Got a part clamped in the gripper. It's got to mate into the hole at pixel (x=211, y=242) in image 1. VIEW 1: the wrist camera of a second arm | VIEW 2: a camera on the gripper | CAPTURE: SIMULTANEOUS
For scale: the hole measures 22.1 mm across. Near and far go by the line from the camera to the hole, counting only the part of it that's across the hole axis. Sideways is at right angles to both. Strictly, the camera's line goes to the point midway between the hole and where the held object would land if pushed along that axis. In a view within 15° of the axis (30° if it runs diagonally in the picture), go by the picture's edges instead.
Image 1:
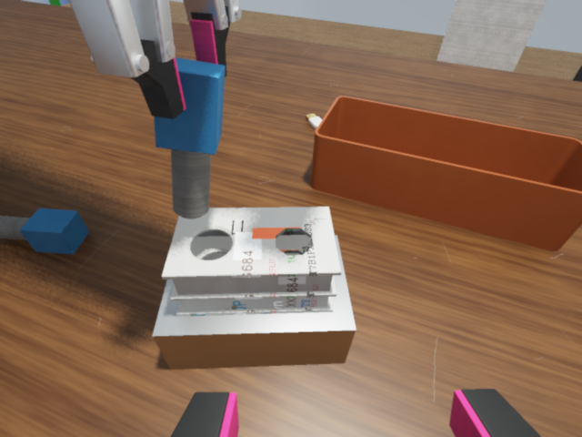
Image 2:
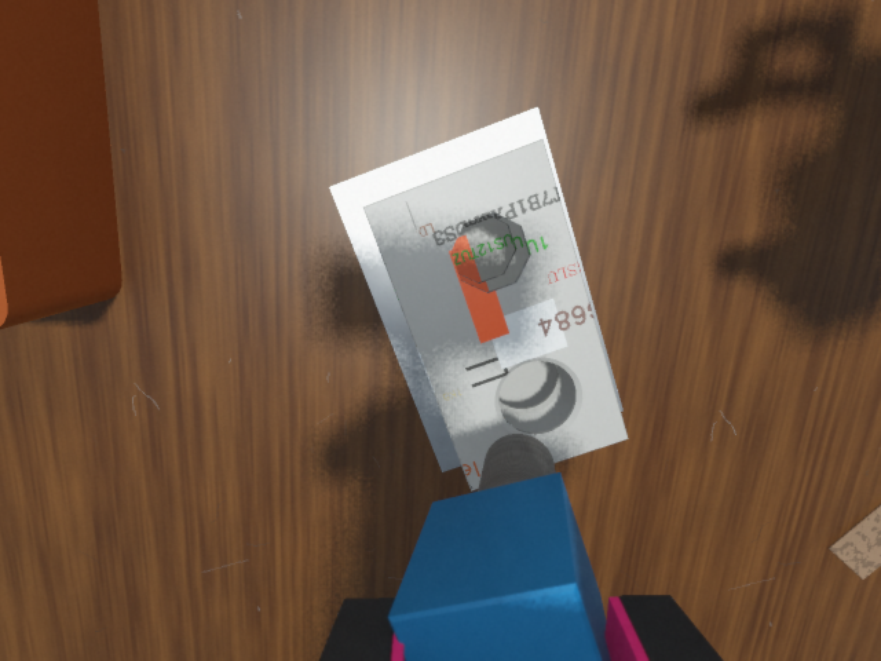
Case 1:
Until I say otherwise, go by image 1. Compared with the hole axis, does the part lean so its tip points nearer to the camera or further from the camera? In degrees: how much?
Nearer, 7.6 degrees

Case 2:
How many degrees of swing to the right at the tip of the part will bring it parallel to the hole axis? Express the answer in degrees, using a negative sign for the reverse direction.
11.0

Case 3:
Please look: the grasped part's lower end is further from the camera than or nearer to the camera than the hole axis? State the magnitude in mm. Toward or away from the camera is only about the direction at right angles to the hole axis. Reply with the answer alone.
Further, 13.9 mm

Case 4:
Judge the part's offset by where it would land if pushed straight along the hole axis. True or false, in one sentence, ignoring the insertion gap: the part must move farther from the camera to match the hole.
False, it must not move farther from the camera.
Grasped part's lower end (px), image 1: (191, 211)
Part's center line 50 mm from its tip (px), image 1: (191, 116)
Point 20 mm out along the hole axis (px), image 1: (205, 214)
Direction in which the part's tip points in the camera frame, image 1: [-0.16, 0.83, 0.54]
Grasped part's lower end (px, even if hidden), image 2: (519, 463)
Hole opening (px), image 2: (538, 399)
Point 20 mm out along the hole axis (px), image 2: (558, 429)
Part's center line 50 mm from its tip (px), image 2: (513, 585)
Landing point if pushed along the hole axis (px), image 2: (510, 443)
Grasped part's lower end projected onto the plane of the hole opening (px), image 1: (195, 227)

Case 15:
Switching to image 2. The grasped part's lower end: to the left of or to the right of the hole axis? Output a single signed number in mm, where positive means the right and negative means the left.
-12.7

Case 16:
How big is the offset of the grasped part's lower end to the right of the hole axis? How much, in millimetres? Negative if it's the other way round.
-12.7
